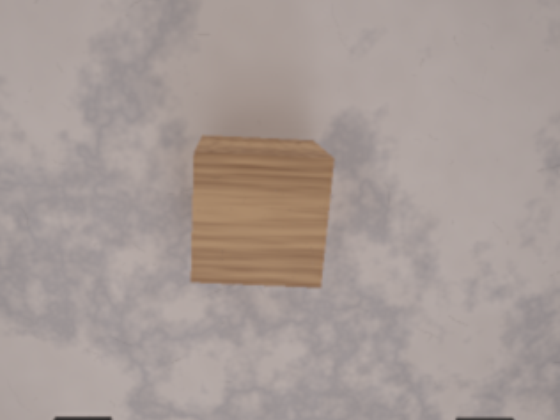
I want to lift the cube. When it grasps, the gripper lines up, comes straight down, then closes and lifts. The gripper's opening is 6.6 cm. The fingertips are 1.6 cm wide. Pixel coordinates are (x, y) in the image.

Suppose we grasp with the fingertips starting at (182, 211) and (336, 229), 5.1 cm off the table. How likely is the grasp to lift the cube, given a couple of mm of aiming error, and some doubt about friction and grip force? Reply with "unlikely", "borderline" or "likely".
likely
